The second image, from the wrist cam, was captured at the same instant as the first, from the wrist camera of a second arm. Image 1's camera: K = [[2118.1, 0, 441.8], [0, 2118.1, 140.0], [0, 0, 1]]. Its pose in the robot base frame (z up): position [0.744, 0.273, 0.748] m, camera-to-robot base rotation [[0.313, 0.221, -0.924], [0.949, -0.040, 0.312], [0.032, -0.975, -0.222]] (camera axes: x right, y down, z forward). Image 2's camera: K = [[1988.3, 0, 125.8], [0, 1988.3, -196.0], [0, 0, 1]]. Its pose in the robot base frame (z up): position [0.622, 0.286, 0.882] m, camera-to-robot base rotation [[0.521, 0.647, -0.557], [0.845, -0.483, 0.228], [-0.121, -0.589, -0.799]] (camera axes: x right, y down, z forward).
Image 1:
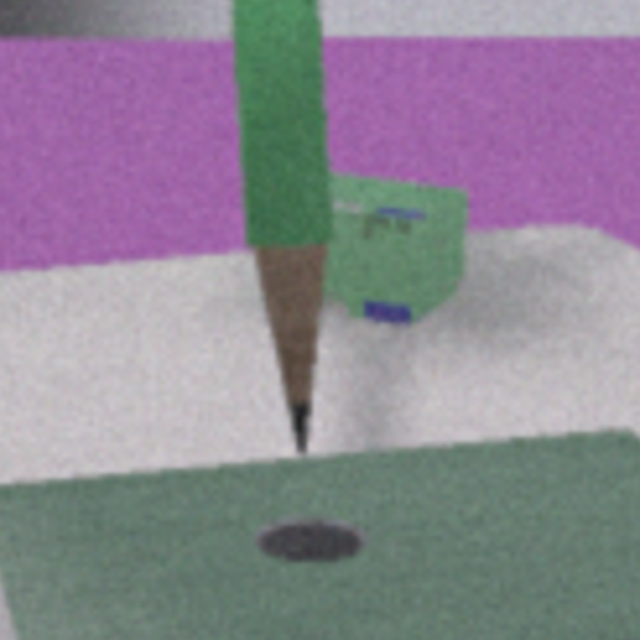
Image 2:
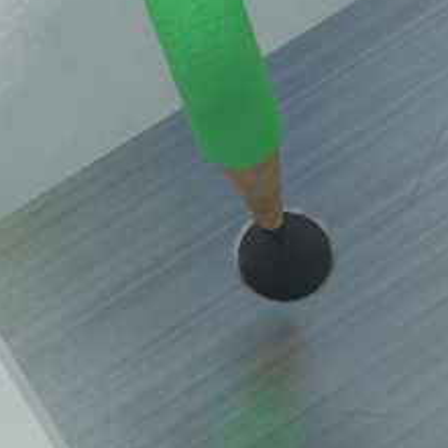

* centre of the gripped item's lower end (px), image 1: (302, 453)
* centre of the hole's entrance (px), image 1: (311, 539)
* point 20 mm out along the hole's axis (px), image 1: (314, 367)
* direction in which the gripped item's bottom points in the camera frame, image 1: [0.06, 1.00, 0.04]
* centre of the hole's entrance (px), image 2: (284, 254)
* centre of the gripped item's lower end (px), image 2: (280, 246)
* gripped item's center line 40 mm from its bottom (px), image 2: (205, 34)
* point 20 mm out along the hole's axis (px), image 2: (274, 182)
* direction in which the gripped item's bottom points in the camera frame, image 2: [0.25, 0.69, 0.68]
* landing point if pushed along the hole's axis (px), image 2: (286, 285)
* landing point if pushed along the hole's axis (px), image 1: (300, 553)
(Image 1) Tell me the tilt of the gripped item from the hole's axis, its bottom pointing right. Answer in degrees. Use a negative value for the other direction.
4.5
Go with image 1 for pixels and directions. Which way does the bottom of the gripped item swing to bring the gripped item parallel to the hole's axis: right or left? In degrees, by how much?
left, 4.5°
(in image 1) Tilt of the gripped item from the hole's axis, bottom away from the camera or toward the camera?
toward
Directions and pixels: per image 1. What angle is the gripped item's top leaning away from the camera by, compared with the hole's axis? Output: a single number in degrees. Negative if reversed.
10.7
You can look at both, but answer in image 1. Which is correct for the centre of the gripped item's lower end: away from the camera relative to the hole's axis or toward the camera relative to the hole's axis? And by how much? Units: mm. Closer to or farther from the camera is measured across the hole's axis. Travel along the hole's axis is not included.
toward, 3.9 mm
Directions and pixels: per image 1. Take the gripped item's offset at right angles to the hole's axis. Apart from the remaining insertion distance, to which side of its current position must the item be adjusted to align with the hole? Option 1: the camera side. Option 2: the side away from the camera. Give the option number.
2
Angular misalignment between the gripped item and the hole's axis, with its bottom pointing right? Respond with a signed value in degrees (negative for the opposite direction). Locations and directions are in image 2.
6.5
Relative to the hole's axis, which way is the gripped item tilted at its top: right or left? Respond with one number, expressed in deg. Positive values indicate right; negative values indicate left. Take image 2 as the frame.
-6.5
